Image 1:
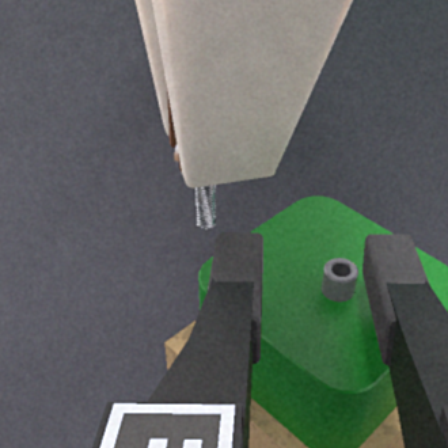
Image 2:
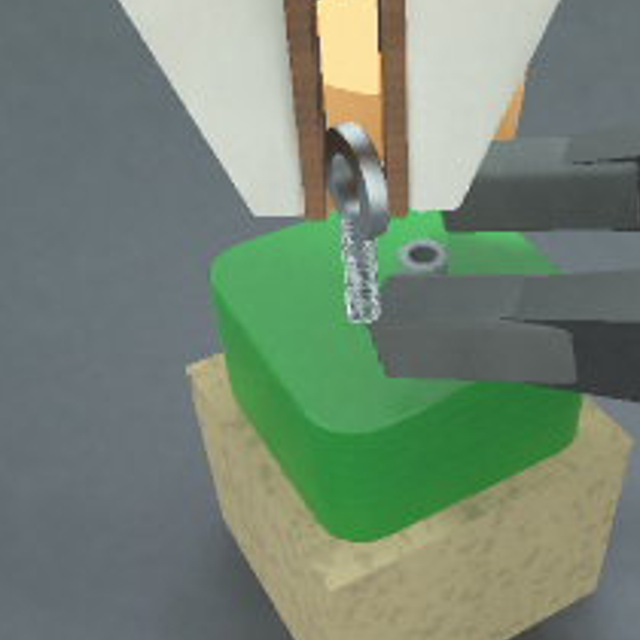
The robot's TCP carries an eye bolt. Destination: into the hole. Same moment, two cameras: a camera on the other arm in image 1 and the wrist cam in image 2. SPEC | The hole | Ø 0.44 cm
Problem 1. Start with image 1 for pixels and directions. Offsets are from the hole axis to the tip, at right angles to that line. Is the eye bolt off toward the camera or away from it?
toward

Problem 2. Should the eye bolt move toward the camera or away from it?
away

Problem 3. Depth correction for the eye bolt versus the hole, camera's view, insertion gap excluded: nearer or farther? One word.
farther

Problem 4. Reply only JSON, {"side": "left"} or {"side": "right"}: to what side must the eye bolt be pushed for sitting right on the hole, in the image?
{"side": "right"}
